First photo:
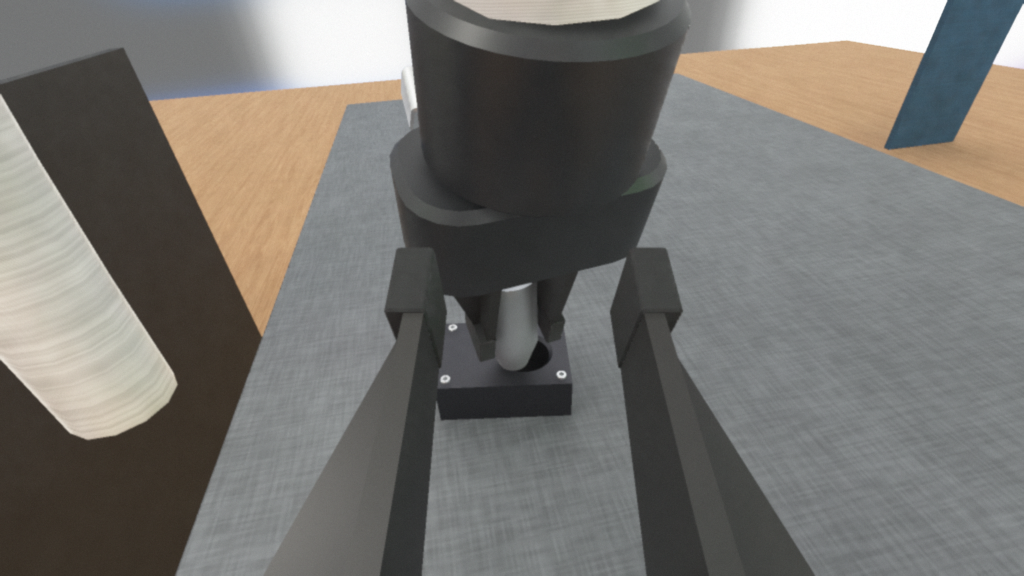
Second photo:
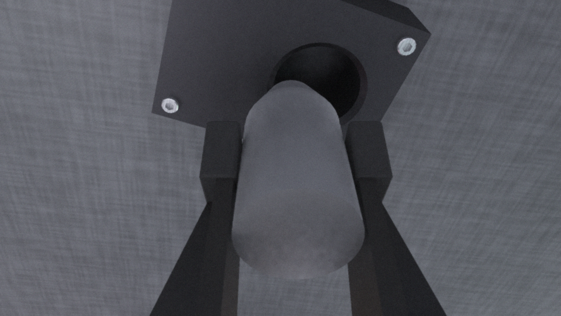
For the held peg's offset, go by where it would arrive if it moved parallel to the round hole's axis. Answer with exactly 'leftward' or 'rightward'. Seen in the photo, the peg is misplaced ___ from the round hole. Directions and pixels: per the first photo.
leftward
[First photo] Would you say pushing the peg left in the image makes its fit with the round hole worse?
Yes
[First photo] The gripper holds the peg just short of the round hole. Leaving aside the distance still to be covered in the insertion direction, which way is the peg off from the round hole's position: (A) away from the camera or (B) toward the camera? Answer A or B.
B
